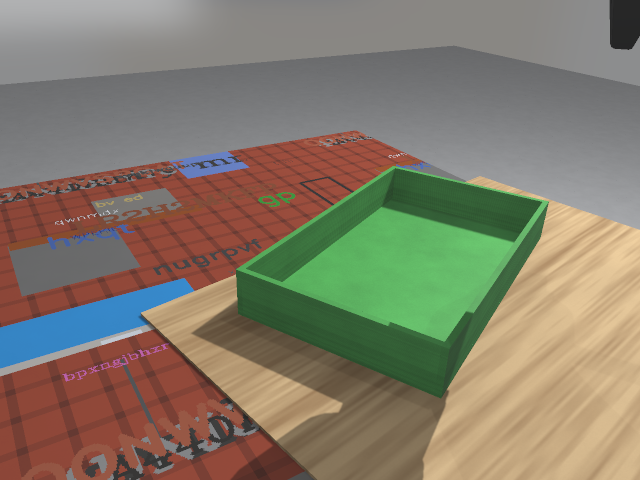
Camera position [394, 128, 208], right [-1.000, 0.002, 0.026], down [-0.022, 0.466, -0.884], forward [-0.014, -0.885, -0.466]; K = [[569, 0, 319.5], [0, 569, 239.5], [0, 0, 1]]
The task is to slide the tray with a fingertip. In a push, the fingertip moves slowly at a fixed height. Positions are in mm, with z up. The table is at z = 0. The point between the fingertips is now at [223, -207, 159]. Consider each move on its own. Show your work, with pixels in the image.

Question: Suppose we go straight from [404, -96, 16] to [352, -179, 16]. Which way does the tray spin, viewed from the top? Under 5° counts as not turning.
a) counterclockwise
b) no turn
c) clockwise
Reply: Center of mass: [409, 260]
Path: [289, 370] to [377, 284]
The line of the push goes through the center of mass.
That leaves almost no lever to turn it.
Answer: b

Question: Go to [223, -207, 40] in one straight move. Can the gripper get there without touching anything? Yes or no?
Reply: Path of the gripper's tip: [620, 48] to [571, 235]
Height above the table: 159 mm to 40 mm
Nothing is in the way.
Answer: Yes
